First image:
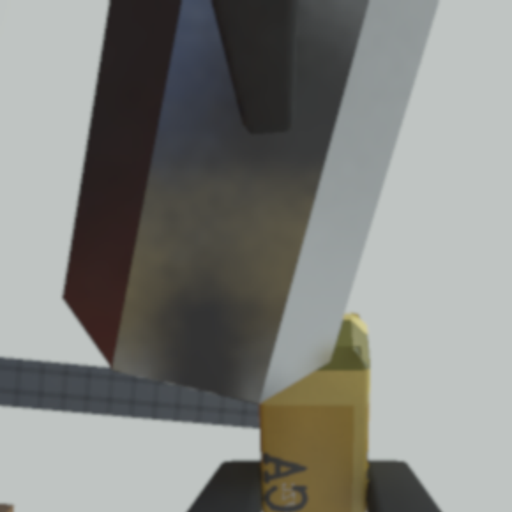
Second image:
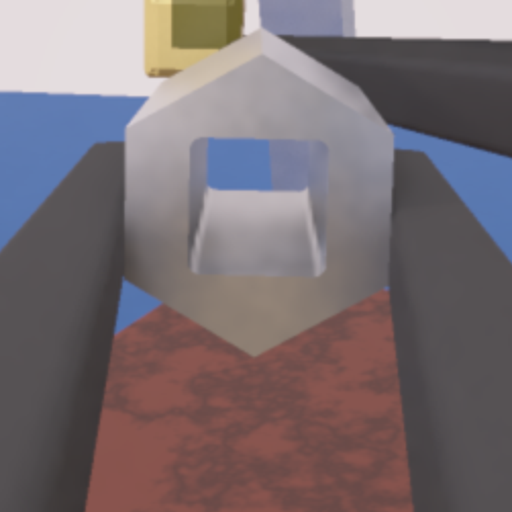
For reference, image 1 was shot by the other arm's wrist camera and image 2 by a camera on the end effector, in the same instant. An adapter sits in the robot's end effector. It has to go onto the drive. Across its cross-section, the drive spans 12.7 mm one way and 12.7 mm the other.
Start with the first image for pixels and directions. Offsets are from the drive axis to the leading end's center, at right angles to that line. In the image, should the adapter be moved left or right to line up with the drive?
Right
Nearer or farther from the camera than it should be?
nearer
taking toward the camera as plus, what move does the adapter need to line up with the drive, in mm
-8.1 mm
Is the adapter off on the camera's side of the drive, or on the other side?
the camera's side
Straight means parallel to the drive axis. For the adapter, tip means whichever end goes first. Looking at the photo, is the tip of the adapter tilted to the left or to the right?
To the left.
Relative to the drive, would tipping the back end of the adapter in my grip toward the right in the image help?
No
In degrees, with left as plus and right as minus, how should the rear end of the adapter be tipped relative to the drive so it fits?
+15°
